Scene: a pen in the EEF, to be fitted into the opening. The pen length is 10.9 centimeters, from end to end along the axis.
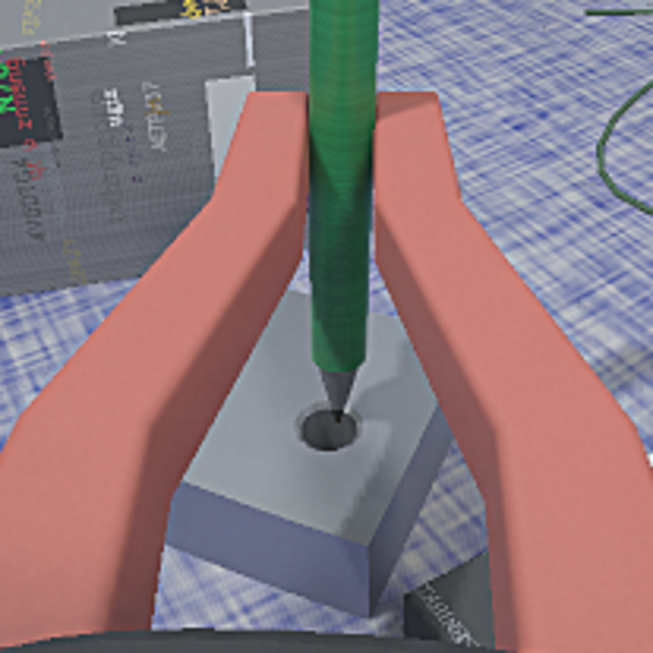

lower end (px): (338, 420)
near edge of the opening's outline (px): (329, 447)
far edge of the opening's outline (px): (327, 405)

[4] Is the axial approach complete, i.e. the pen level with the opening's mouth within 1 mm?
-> yes
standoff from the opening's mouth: 0.2 mm
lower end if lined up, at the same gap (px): (328, 425)
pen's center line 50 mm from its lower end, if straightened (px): (328, 202)
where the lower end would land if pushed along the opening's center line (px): (338, 421)

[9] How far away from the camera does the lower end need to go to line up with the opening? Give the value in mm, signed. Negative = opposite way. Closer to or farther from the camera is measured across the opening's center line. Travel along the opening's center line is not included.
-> -1.0

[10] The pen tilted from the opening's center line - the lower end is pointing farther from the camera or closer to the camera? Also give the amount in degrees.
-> closer, 1°

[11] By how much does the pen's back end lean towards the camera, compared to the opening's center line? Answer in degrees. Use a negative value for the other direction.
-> -1

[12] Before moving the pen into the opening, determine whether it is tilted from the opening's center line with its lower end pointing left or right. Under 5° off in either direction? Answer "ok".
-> ok
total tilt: 3°
